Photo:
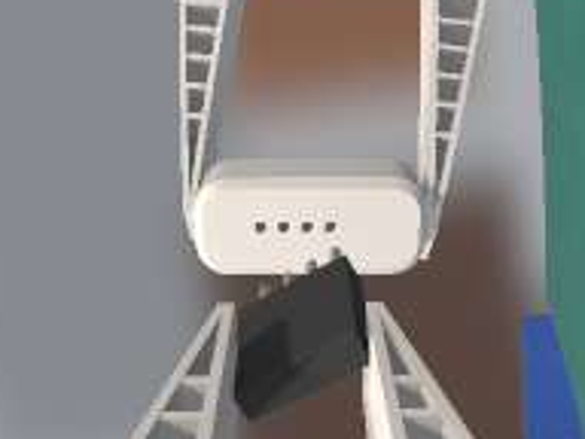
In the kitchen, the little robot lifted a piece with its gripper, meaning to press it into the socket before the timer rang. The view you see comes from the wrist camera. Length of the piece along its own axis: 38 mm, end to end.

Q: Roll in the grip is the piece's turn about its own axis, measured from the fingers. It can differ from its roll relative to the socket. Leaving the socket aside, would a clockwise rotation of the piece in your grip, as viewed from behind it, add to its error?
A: No

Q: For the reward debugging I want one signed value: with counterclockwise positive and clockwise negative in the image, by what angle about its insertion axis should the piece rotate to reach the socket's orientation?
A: -30°

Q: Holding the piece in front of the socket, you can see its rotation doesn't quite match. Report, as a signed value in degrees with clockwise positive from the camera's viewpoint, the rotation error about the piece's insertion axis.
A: -30 degrees

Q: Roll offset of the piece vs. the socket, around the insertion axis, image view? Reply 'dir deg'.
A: ccw 30

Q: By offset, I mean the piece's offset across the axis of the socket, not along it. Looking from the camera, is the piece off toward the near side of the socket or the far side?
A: Near side

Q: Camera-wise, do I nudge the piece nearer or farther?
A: farther

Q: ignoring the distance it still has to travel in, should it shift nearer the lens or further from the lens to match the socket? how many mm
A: further from the lens, 2 mm
